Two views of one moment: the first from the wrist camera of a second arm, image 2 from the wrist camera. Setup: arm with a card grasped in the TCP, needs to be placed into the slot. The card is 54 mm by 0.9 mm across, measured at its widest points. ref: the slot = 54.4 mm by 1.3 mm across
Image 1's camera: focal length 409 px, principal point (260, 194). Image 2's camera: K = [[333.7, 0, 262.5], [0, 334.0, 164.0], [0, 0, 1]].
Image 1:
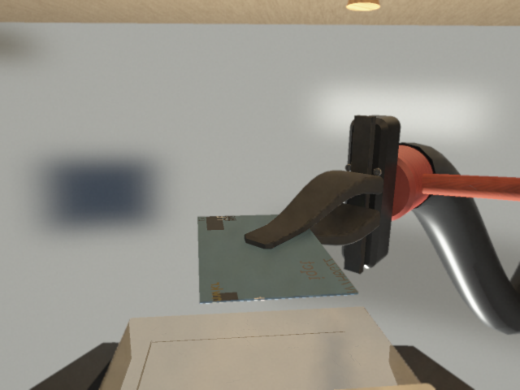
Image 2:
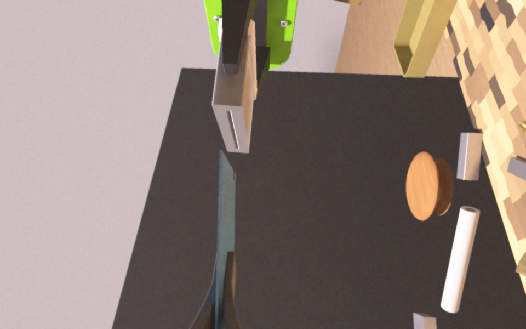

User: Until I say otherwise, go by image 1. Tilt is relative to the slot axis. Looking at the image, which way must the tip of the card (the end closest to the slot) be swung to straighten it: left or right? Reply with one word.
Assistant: left

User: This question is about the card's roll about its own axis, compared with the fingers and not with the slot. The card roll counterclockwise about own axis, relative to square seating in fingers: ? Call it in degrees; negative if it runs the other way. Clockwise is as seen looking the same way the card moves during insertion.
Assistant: 1

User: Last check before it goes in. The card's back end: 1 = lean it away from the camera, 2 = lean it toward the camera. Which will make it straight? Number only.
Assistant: 1

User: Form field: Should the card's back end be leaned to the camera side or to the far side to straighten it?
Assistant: The back end should be leaned 5° to the far side.
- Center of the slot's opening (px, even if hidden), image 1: (250, 333)
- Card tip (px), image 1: (281, 298)
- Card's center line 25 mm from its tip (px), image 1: (268, 265)
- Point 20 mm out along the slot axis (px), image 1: (245, 301)
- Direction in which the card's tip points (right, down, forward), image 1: [0.15, 0.27, -0.95]
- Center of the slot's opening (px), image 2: (233, 133)
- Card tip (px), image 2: (229, 164)
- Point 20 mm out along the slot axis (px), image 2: (229, 170)
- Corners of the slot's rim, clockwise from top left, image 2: (227, 112), (230, 112), (238, 148), (236, 148)
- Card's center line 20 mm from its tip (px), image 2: (228, 207)
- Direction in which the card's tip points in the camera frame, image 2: [0.00, -0.98, 0.21]
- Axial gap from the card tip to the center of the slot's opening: 19.8 mm
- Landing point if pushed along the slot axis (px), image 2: (233, 124)
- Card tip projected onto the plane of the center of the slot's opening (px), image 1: (291, 328)
